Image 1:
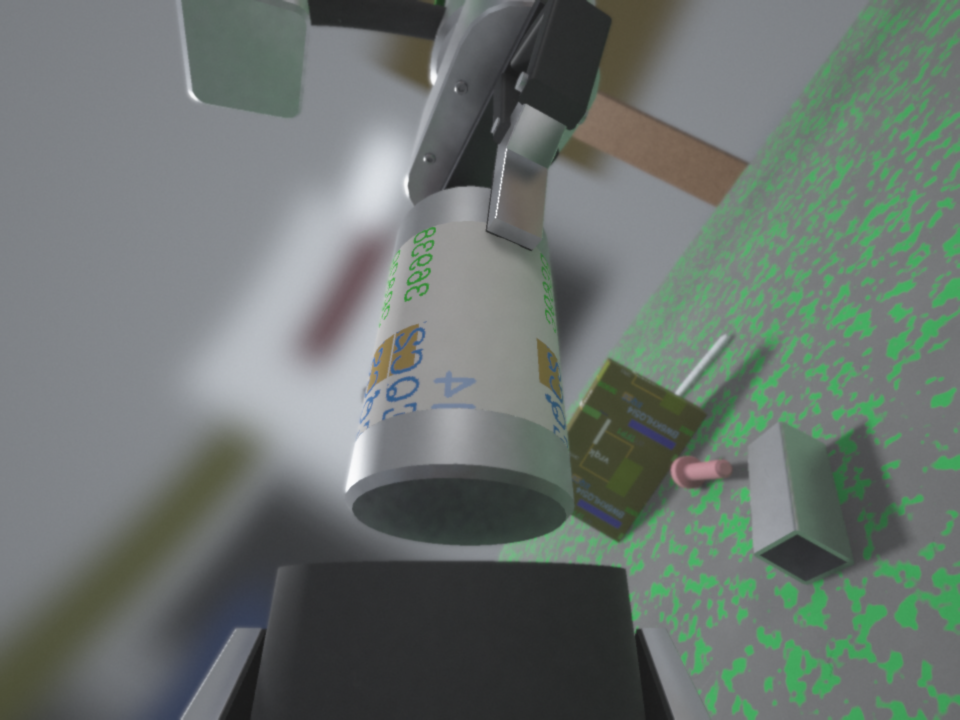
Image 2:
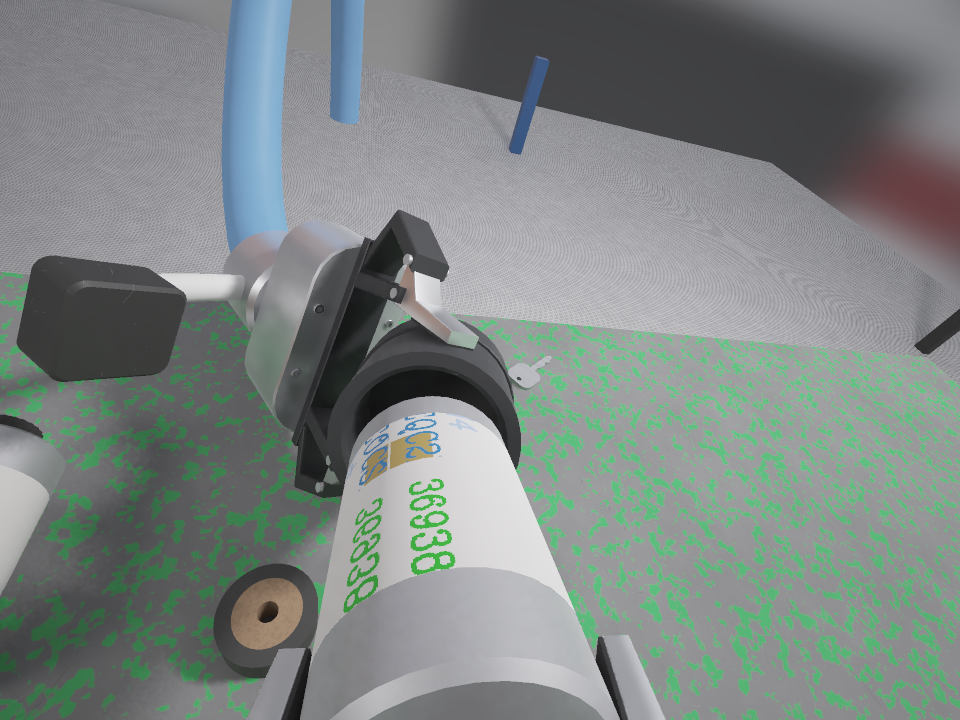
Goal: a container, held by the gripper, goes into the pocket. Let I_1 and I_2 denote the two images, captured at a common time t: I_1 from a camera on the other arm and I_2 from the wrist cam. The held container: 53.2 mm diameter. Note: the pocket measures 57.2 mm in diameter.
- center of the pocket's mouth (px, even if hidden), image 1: (455, 571)
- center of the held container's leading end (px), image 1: (459, 518)
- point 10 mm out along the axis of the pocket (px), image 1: (456, 522)
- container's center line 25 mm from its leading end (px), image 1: (464, 423)
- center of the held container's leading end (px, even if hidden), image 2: (429, 464)
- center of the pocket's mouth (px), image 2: (424, 445)
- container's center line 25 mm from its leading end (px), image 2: (434, 510)
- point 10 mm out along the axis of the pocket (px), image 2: (422, 458)
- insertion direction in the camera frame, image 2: [-0.03, -0.26, 0.97]
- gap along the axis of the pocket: 11.4 mm
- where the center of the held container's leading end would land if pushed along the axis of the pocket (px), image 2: (431, 449)
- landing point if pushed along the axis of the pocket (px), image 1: (458, 572)

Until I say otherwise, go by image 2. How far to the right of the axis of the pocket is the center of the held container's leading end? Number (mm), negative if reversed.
2.8

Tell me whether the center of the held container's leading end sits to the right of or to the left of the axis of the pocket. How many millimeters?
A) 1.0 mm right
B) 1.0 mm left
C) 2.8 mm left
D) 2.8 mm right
D

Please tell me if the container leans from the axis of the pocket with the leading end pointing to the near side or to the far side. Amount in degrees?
3.2 degrees to the near side

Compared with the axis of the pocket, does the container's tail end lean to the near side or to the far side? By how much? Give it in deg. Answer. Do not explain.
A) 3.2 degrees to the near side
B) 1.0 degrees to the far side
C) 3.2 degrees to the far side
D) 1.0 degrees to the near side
C

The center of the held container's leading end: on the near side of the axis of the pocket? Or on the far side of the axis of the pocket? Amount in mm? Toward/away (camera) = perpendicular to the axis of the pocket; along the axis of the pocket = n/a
1.3 mm to the far side

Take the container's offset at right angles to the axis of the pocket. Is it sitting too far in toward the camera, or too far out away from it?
Too far out away from it

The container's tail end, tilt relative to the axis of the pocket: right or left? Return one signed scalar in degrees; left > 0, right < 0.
-8.5

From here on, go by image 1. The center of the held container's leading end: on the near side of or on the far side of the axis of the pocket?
far side

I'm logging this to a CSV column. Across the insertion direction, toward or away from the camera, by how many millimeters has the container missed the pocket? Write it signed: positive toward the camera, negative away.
-3.0

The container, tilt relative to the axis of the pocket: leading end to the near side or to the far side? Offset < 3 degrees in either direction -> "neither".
near side

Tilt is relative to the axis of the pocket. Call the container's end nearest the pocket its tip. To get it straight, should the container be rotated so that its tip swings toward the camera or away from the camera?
Away from the camera
